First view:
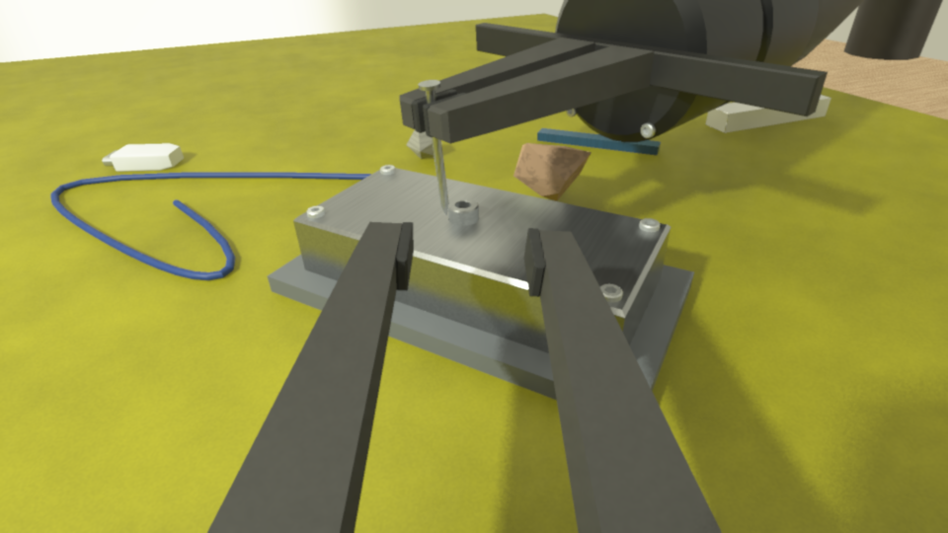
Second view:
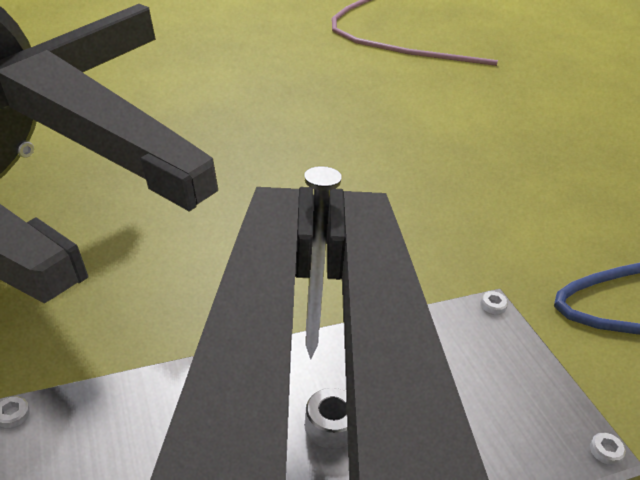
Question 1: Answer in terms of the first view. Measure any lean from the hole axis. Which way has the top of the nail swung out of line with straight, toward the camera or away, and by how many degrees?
Toward the camera, 2.5°
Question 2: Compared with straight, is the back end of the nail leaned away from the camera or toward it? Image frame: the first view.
Toward the camera
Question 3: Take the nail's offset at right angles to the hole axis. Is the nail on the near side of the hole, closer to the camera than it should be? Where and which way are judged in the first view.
Yes
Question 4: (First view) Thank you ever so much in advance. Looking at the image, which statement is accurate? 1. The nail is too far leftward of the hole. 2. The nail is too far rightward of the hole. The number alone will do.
1
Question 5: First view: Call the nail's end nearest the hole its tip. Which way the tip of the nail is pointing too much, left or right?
It points too much to the right.
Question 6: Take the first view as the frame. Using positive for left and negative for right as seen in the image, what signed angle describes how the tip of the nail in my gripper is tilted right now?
-3.2°
